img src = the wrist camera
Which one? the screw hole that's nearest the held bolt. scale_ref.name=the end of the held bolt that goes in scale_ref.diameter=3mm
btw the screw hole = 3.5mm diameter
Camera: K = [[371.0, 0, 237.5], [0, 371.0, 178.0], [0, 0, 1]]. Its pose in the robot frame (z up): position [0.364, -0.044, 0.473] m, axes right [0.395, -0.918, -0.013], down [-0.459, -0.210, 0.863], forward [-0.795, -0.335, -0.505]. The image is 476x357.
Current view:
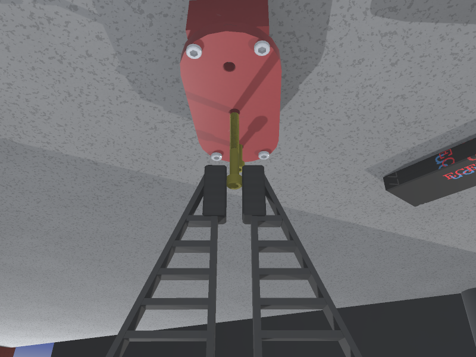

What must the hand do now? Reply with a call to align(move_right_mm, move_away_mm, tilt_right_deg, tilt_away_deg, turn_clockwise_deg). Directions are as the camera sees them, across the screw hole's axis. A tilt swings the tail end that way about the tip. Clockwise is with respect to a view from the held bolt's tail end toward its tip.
align(0.0, 0.0, -1, 0, 0)

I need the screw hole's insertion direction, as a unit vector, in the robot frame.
[0.00, 0.00, -1.00]

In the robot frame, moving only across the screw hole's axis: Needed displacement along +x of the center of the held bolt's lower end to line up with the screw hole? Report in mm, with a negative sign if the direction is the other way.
0.0

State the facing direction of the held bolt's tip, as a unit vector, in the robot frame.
[0.00, 0.02, -1.00]

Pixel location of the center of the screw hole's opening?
(234, 112)

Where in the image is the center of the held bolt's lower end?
(234, 114)

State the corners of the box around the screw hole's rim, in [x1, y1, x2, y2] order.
[229, 109, 239, 115]

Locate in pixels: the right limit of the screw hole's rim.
(239, 112)

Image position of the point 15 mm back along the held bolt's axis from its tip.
(234, 153)

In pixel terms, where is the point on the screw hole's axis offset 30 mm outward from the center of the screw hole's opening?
(232, 192)

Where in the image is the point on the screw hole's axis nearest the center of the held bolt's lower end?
(234, 115)

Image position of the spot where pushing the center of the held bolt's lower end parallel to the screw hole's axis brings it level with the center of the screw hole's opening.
(234, 112)
